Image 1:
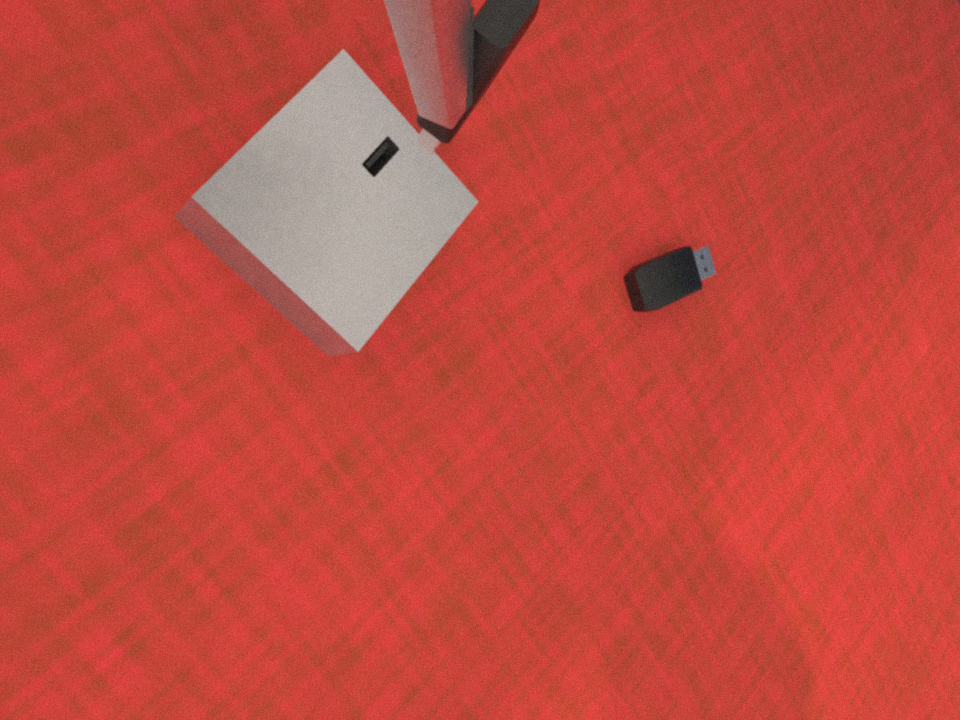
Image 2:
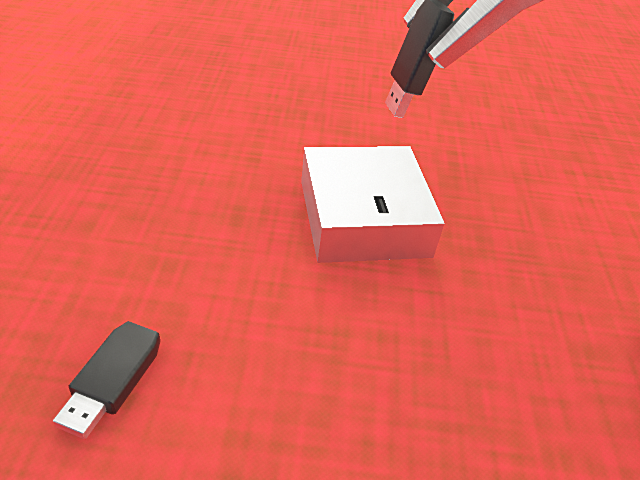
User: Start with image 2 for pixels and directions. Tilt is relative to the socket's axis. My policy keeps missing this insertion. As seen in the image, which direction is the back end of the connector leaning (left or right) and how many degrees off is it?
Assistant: Right, 12 degrees

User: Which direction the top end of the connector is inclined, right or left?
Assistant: It is inclined to the right.

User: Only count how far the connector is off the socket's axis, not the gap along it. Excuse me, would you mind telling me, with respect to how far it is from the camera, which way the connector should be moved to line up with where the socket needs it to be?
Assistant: Nearer the camera

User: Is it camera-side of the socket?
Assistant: No.

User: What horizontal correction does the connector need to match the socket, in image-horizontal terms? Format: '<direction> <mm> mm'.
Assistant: right 3.1 mm

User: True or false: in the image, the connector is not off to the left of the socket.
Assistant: False

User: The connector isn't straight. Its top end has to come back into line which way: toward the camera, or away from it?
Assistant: toward

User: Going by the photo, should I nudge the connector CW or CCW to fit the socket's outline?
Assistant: Nudge it 5° CW.
